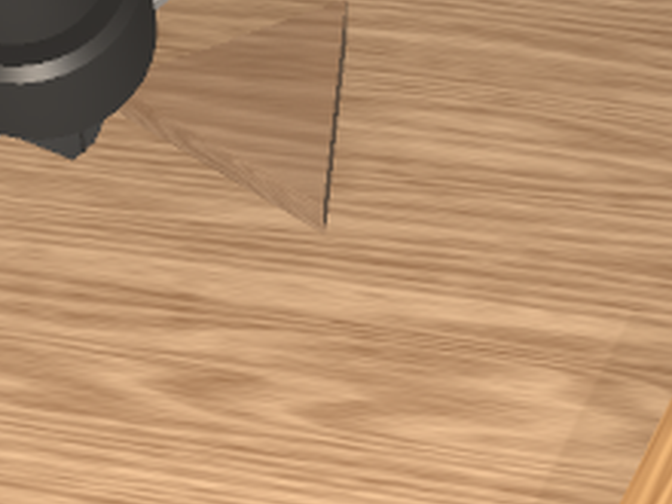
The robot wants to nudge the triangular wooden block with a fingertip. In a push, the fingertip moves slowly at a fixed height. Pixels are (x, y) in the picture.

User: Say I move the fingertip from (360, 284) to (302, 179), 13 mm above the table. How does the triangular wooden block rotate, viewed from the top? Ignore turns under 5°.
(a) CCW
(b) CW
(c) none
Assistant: c

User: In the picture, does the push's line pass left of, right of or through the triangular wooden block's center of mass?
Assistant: Through it

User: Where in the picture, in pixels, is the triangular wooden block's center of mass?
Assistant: (262, 110)

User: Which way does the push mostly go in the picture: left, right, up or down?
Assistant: up
